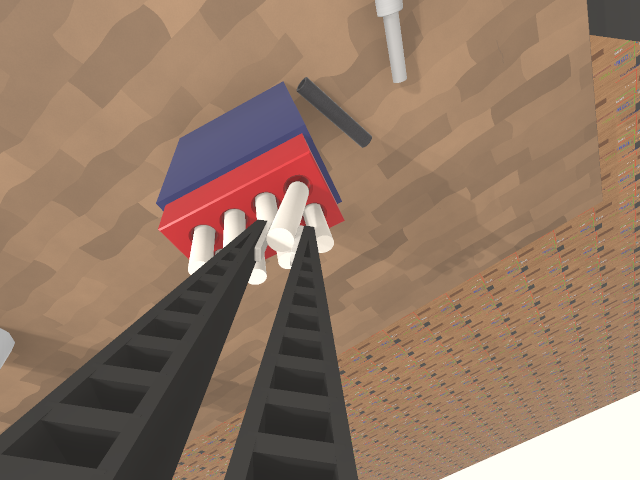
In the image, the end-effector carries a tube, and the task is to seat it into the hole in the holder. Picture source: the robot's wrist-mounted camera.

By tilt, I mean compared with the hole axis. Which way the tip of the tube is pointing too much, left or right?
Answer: It points too much to the right.
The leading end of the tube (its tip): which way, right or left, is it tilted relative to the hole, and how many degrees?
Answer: Right, 15°
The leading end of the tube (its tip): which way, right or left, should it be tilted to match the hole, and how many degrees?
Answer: Left, 15°
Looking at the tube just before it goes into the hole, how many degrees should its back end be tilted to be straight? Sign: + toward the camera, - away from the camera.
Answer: -10°
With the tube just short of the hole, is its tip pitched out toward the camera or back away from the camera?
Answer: Back away from the camera
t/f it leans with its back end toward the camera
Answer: true
